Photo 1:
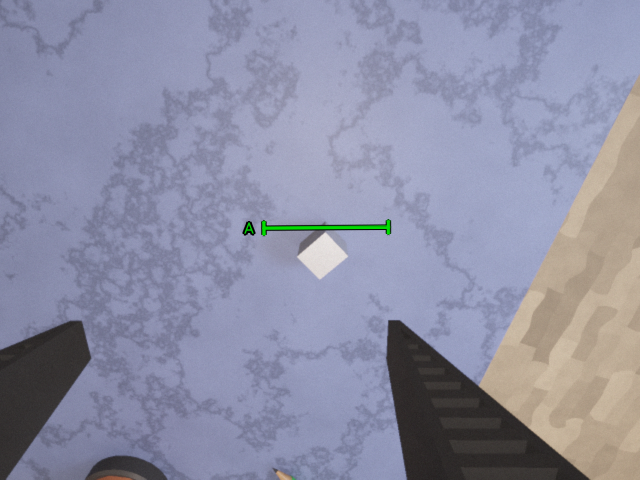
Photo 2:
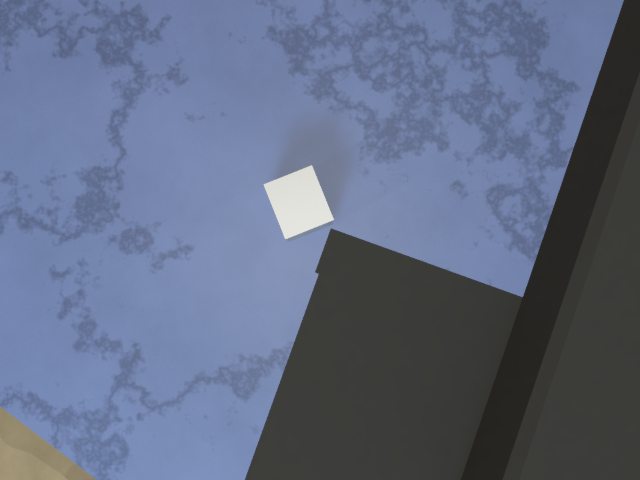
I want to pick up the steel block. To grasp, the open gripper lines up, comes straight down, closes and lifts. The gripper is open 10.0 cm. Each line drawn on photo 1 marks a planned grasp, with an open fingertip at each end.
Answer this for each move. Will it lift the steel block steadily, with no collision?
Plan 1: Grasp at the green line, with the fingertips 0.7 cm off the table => No.
